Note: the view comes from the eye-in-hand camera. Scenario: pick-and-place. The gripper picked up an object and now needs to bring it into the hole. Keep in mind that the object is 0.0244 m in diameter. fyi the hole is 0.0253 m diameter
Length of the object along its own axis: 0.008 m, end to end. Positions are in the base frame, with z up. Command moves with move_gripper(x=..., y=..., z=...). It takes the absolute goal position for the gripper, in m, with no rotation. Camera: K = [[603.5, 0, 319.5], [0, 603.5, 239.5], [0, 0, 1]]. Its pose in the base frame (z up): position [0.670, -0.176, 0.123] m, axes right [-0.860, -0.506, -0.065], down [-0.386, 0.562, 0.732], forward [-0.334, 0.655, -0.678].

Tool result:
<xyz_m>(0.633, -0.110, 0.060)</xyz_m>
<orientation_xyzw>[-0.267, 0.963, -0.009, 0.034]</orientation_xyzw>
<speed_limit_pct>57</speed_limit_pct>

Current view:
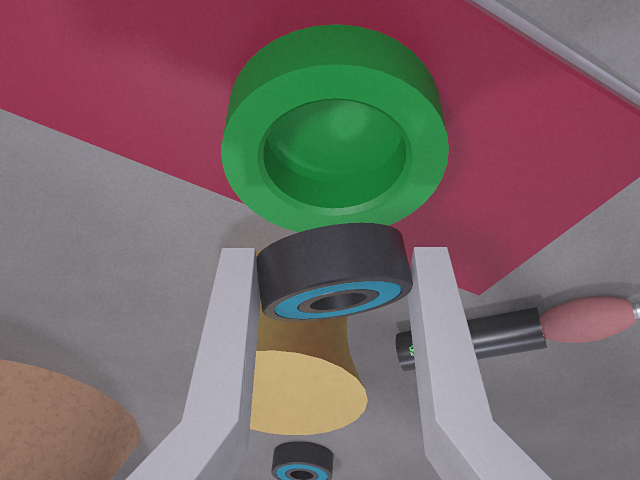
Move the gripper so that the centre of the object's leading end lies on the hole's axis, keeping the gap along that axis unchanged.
move_gripper(x=0.635, y=-0.114, z=0.060)
